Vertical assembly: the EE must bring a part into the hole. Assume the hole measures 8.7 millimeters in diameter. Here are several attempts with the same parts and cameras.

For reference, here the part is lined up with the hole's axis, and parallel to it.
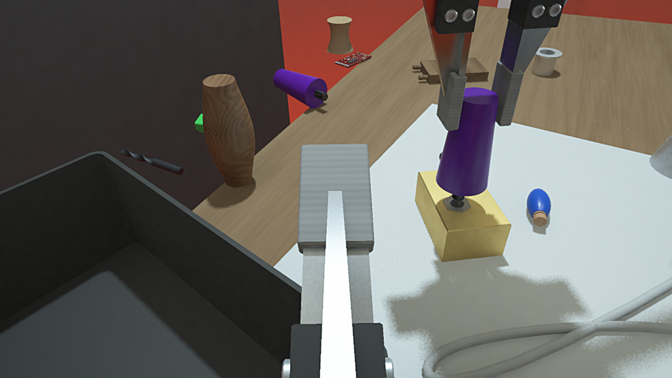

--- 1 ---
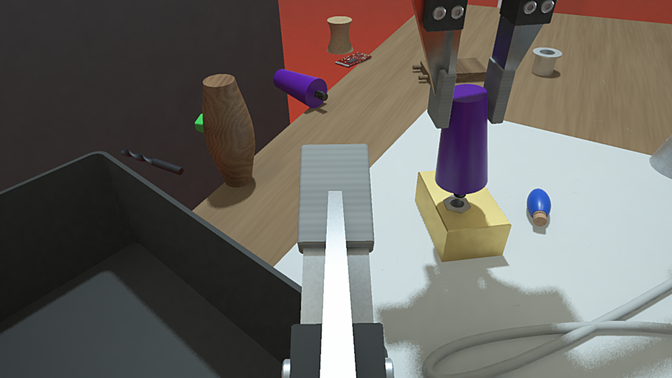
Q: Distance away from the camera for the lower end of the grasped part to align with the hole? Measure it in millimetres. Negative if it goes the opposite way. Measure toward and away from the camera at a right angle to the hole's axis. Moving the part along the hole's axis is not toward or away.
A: +1.4
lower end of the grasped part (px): (459, 194)

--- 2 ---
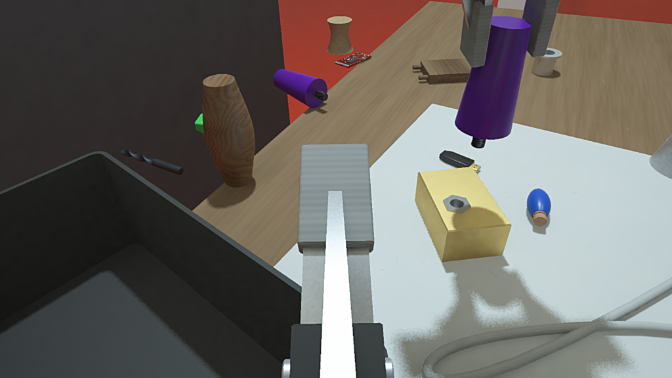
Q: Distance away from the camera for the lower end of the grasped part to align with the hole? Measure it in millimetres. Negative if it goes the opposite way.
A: -3.5
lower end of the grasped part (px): (477, 145)

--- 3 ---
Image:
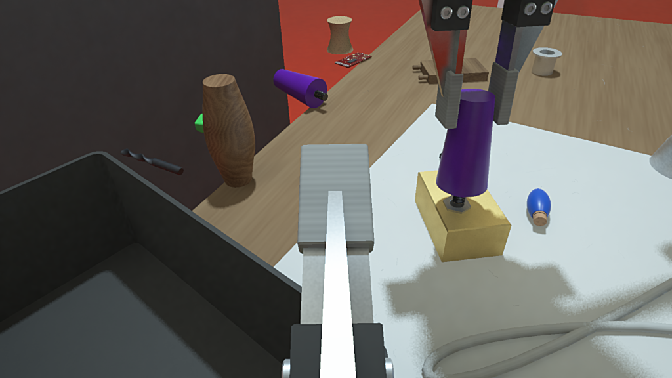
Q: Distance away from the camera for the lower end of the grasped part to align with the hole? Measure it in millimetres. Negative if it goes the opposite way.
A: +1.5
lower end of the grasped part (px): (458, 200)

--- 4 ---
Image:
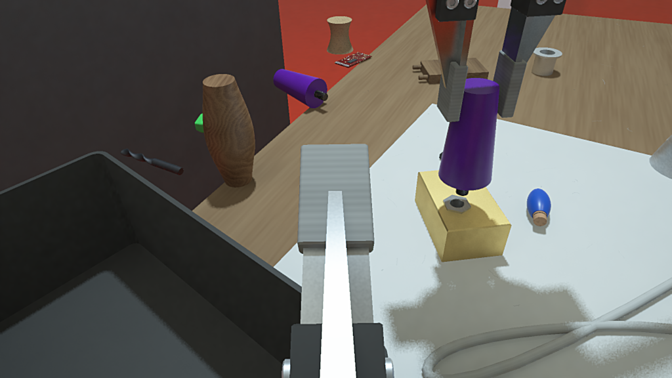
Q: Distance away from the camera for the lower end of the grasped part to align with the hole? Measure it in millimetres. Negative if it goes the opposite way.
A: +3.1
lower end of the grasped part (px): (461, 192)
